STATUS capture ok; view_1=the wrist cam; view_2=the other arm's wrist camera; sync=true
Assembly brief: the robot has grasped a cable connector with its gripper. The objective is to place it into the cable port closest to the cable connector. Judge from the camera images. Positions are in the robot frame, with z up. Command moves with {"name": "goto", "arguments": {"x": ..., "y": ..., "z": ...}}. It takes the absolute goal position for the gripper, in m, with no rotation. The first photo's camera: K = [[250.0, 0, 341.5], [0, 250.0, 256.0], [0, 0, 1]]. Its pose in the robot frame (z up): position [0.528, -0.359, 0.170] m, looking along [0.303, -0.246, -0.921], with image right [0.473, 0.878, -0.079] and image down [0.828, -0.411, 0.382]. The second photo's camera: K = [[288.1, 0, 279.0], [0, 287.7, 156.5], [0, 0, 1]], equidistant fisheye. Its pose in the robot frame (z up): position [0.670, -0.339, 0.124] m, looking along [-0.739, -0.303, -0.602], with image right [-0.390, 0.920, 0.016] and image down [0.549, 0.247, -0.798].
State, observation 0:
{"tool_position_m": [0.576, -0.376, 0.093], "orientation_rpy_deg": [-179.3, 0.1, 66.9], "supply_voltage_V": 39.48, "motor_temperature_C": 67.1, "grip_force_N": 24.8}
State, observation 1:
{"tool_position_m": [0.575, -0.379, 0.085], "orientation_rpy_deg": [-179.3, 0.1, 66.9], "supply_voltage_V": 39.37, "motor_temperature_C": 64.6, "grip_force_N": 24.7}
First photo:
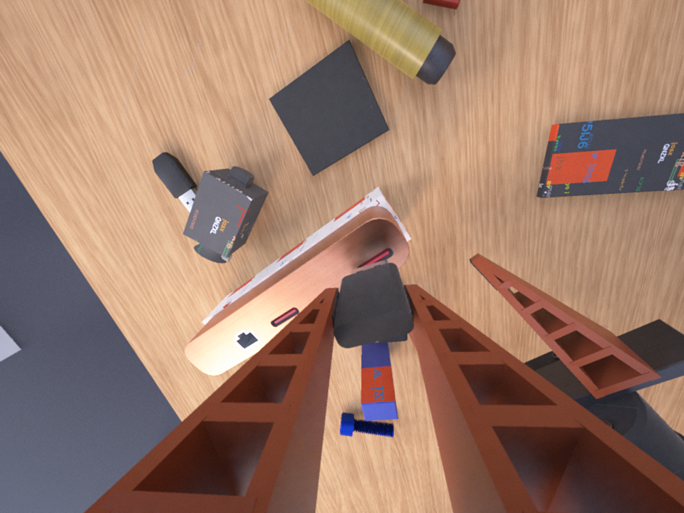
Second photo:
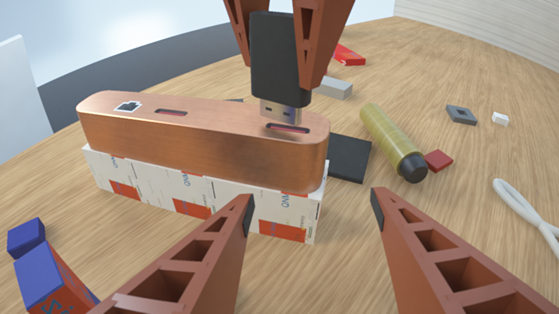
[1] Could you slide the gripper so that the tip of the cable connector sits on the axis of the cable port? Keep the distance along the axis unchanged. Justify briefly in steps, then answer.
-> Now at [0.575, -0.379, 0.085]
Move by [-0.001, 0.003, 0.000]
x: 0.575 - 0.001 = 0.574
y: -0.379 + 0.003 = -0.376
z: 0.085 + 0.000 = 0.085
Final answer: {"name": "goto", "arguments": {"x": 0.574, "y": -0.376, "z": 0.085}}
